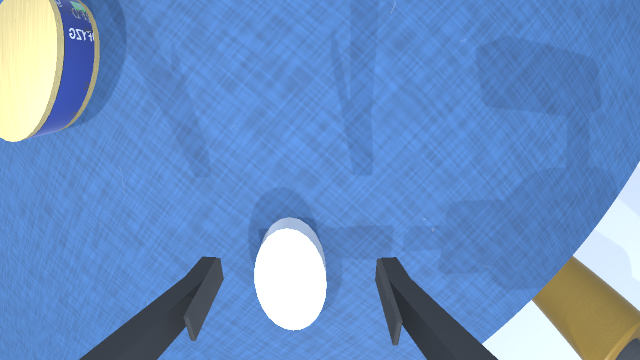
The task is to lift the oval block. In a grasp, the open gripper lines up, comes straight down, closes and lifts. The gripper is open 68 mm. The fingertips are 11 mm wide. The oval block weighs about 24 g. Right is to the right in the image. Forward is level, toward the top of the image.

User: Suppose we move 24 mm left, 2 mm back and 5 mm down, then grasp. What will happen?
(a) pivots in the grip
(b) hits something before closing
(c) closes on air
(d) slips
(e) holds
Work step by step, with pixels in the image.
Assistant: Open fingertips: (179, 263) and (320, 268)
Their height above the table: 28 mm
Way in: clear.
Between the pads: nothing. They close 14 mm short of it.
Answer: c

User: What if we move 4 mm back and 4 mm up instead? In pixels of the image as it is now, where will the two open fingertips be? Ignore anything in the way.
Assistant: (221, 280) and (376, 281)

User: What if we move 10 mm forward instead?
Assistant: (219, 248) and (377, 248)

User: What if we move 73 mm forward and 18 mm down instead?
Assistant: (220, 99) and (376, 95)

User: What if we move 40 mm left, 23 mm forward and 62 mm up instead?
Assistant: (48, 292) and (255, 326)

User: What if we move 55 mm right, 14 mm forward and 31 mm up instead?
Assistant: (355, 286) and (527, 269)

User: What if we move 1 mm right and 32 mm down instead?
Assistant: (240, 237) and (368, 237)

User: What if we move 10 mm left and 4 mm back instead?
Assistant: (202, 275) and (352, 278)
